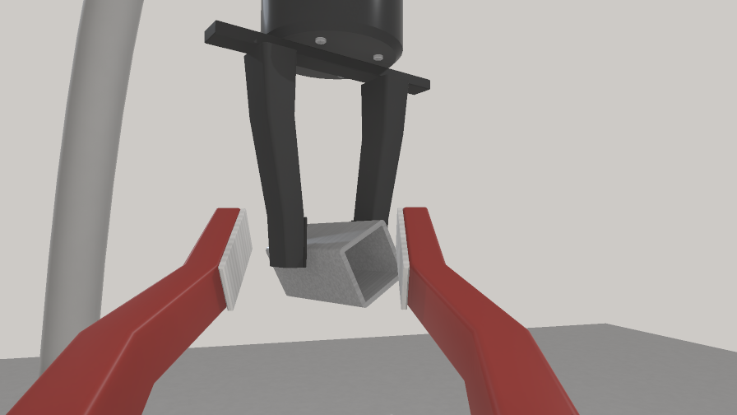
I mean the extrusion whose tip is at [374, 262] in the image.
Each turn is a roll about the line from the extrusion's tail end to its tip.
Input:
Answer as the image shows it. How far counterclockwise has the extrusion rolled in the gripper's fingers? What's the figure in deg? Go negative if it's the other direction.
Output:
+28

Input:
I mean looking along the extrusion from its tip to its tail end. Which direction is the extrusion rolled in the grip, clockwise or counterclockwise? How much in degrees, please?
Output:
28° counterclockwise

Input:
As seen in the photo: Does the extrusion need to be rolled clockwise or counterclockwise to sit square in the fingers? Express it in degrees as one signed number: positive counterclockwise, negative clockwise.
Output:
-28
